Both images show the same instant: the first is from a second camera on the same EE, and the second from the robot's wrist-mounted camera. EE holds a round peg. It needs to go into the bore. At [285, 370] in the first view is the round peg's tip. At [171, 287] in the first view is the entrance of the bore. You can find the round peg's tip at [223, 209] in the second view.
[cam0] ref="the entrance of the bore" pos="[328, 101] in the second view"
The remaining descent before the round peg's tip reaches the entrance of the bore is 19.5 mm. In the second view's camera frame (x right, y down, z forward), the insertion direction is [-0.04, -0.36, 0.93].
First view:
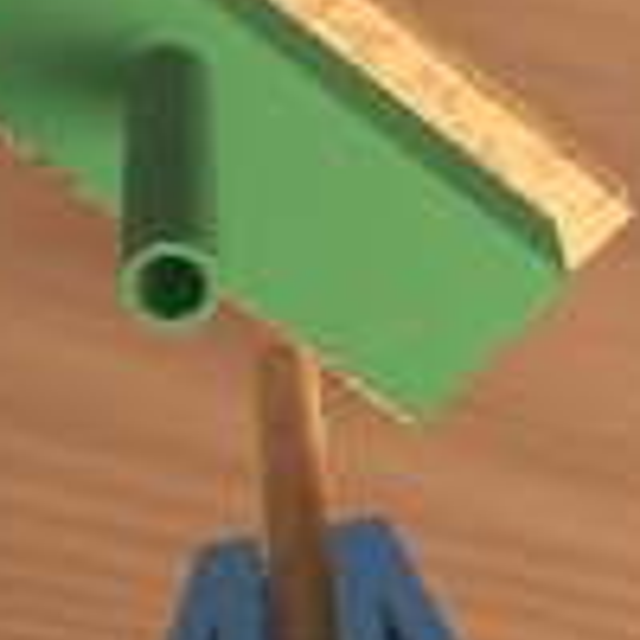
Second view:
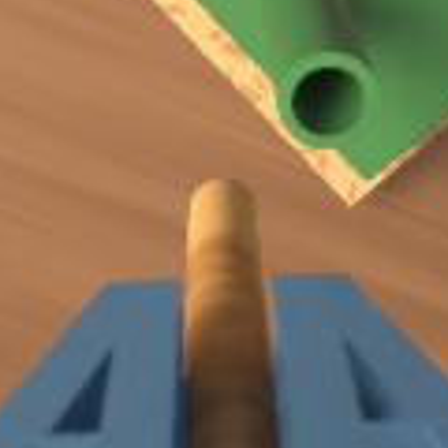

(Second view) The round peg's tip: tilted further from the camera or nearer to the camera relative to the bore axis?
Further

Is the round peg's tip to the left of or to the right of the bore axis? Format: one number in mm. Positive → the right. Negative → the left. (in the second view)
-10

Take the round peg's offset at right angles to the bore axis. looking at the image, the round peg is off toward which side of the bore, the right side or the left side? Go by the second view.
the left side
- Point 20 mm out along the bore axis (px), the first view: [172, 409]
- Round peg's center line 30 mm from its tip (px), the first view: [305, 601]
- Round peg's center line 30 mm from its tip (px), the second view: [230, 398]
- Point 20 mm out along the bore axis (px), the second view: [351, 186]
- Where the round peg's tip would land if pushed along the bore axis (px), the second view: [219, 124]
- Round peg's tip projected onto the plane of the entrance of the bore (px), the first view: [276, 253]

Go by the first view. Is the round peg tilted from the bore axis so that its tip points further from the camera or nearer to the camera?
Nearer

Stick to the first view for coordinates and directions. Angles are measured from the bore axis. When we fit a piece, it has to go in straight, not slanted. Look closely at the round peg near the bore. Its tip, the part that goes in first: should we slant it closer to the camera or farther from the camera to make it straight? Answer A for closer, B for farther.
B
